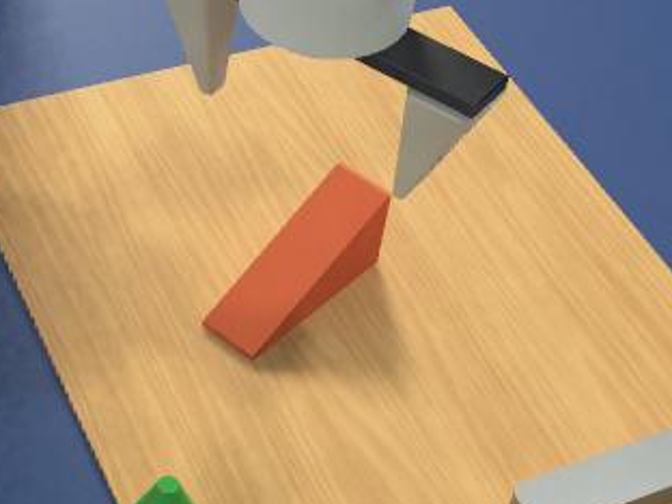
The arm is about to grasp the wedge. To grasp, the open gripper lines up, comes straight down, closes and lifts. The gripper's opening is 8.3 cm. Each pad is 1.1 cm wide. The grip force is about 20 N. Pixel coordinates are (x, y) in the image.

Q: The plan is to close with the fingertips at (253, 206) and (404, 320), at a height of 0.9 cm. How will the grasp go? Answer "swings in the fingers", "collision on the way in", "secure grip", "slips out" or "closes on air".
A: secure grip
